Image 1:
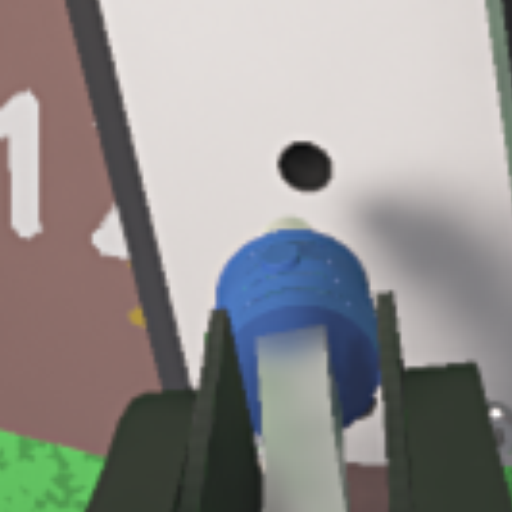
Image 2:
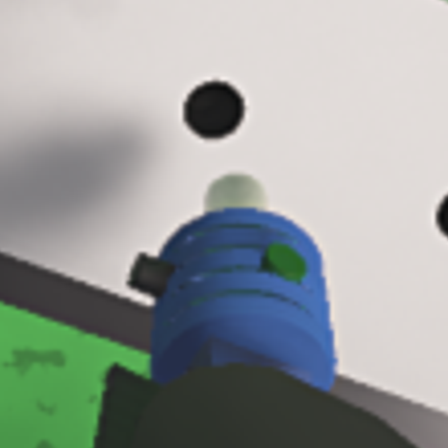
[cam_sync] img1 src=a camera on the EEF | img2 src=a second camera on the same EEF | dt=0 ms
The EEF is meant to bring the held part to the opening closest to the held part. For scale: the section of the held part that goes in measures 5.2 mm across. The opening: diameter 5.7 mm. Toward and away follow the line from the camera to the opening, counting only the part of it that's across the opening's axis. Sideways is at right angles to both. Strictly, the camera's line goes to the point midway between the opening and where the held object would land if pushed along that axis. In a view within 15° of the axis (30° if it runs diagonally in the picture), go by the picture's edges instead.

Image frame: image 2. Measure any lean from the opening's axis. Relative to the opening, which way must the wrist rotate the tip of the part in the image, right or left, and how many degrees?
Left, 13.3 degrees
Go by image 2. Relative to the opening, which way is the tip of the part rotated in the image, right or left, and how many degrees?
Right, 13.3 degrees
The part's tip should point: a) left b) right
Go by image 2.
a
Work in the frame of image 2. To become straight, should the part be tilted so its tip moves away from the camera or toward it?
It should be tilted so its tip moves away from the camera.
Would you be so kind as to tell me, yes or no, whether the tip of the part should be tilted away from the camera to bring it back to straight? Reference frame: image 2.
Yes
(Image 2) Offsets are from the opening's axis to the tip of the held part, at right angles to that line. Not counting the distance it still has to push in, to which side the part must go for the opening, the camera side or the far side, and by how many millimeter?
To the camera side, 2 mm.
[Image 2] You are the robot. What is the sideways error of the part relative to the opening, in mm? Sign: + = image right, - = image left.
-1 mm
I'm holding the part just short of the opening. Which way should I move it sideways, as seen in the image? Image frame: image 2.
Right.
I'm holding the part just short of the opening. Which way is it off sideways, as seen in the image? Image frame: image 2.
Left.
